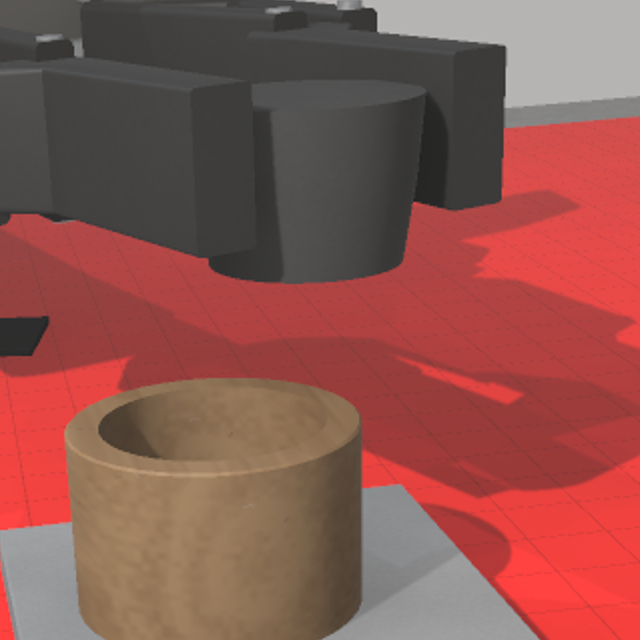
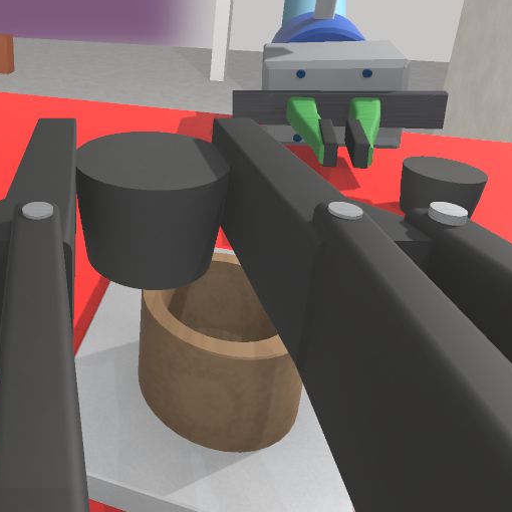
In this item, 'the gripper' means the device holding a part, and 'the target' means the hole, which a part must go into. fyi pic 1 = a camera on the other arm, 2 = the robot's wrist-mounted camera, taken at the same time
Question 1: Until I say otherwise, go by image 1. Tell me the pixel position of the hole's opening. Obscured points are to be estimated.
(211, 421)
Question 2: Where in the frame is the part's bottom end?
(305, 260)
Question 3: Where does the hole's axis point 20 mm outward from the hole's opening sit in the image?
(206, 293)
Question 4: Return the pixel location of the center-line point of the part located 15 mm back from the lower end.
(305, 164)
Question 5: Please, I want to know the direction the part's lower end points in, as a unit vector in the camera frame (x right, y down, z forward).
[0.05, 0.92, 0.40]
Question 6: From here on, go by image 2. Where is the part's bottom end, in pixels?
(148, 251)
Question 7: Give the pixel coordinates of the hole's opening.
(224, 296)
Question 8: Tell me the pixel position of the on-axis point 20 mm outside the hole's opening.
(231, 232)
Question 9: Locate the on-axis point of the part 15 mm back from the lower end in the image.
(149, 196)
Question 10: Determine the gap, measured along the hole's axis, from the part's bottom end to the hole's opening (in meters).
0.0195
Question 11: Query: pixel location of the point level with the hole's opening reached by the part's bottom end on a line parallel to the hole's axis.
(144, 317)
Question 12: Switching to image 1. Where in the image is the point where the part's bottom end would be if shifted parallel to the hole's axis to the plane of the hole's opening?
(307, 379)
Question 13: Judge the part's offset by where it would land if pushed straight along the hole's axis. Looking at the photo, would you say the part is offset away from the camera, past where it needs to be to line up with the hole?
Yes
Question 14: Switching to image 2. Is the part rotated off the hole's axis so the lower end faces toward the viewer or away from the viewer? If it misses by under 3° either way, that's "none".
none
